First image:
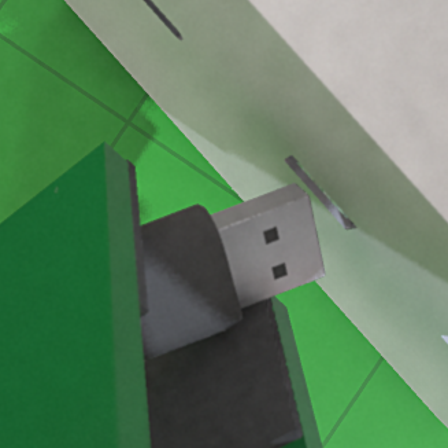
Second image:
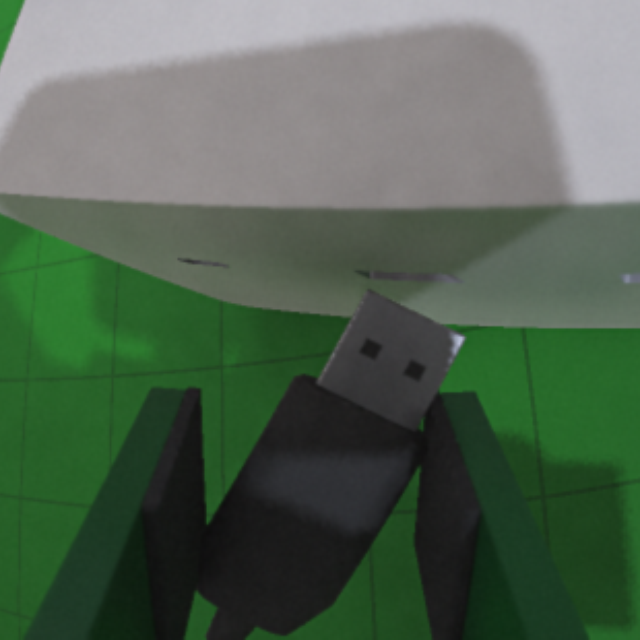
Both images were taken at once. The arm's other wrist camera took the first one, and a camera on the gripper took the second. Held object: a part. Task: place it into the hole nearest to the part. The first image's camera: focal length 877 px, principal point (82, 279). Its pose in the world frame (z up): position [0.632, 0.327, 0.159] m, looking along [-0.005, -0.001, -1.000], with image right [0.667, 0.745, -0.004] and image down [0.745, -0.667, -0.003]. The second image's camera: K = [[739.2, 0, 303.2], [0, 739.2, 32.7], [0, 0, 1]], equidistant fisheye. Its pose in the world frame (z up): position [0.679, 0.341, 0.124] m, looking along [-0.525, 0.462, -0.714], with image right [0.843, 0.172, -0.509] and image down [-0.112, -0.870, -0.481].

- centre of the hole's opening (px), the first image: (319, 193)
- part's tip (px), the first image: (311, 229)
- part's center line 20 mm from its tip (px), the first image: (162, 286)
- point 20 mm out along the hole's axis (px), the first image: (202, 298)
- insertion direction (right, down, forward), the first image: [0.75, -0.67, 0.00]
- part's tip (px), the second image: (416, 312)
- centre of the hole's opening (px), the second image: (408, 277)
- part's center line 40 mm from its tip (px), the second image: (246, 602)
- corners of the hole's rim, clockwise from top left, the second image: (352, 270), (451, 274), (465, 282), (370, 279)
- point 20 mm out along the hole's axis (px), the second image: (382, 448)
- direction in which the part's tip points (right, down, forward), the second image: [0.47, -0.85, 0.25]
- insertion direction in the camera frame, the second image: [0.17, -0.87, 0.46]
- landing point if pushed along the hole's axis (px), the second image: (421, 273)
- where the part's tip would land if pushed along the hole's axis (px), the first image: (337, 206)
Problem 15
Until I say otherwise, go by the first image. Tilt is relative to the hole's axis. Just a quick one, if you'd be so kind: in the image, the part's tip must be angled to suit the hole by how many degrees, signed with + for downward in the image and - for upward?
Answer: -21°
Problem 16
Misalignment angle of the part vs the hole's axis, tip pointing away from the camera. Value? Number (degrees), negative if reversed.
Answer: 3
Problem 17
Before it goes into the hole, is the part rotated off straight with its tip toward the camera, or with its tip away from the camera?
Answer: It's rotated with its tip away from the camera.
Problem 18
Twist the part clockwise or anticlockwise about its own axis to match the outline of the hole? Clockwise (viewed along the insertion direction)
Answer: anticlockwise
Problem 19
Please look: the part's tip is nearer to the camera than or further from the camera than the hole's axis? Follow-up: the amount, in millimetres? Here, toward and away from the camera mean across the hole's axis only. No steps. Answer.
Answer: nearer, 2 mm
